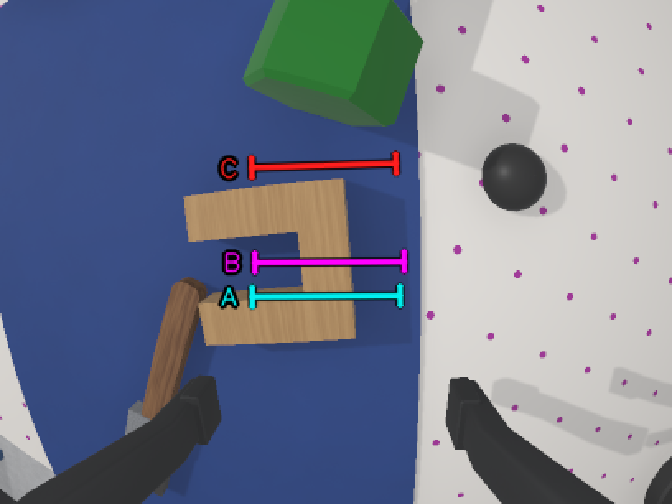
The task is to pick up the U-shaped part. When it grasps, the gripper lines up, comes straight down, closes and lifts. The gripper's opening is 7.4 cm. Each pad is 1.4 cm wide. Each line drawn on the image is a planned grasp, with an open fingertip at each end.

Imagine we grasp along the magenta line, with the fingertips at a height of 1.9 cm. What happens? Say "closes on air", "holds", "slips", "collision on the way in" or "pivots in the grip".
holds
